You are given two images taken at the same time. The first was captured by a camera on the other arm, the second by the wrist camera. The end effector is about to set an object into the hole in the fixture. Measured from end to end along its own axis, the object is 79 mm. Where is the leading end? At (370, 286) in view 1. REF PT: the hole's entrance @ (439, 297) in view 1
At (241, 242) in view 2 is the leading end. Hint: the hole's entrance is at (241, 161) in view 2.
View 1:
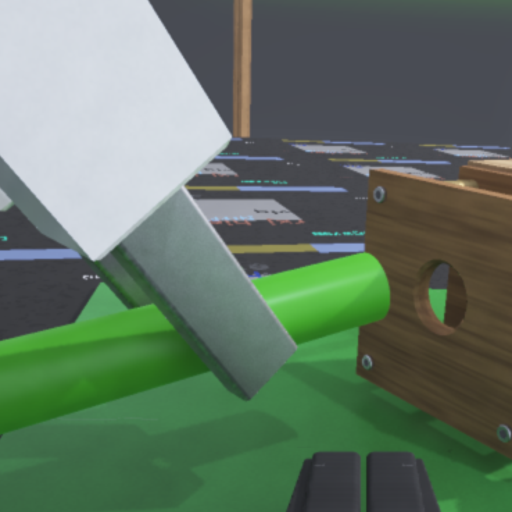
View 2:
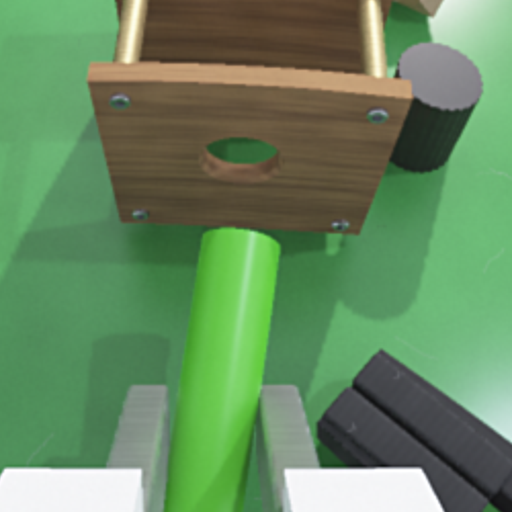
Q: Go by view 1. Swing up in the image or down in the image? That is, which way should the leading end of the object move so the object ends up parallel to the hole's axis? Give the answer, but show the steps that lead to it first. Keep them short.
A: Leading end at (370, 286)
50 mm back along its center line: (137, 350)
If it were straight, that would be at (143, 323)
The difference has a component of 25.6 px down in the image
At about 5.75 px/mm, that's 25.6 / 5.75 = 4.5 mm
Its rear end leans asin(4.5 / 50) = 5° that way, so its leading end points up in the image
Answer: Down
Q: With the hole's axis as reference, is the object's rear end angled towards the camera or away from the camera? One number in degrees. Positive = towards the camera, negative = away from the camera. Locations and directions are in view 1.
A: -8
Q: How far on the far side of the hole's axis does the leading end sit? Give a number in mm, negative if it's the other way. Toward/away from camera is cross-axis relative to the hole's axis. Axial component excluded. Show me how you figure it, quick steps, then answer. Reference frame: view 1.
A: View 1: leading end at (370, 286), hole at (439, 297)
View 2: leading end at (241, 242), hole at (241, 161)
Let g be the gap along the axis, d the offset away from view 1's camera, and s the offset downward in view 1
s ≈ -4.9 mm
In view 1 it looks 13.9 mm out along the axis: 0.72 g + 0.69 d + 0.01 s = 13.9
In view 2 it looks 0.7 mm across the axis (right is positive): -0.93 d + 0.36 s = 0.7
Solving: g = 21.9 mm, d = -2.6 mm
Answer: -2.6
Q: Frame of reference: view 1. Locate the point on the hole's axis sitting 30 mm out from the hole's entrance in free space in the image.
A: (336, 316)
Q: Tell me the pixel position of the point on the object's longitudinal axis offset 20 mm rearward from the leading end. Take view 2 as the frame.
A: (225, 346)
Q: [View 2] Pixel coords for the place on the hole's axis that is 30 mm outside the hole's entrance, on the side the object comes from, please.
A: (235, 293)
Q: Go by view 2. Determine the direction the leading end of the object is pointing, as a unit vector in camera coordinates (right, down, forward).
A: [0.15, -0.98, 0.10]
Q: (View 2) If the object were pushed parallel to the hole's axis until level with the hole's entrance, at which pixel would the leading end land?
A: (245, 146)
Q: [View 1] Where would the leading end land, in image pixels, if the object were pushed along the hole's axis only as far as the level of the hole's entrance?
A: (443, 275)
